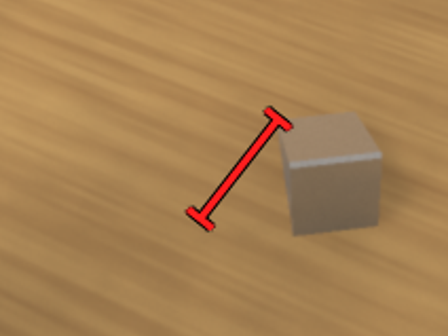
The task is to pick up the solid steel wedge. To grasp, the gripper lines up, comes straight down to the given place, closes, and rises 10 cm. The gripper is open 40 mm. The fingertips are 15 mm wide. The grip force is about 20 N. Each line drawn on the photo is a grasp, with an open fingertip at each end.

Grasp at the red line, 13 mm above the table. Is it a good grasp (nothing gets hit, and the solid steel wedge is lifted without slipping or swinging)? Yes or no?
No
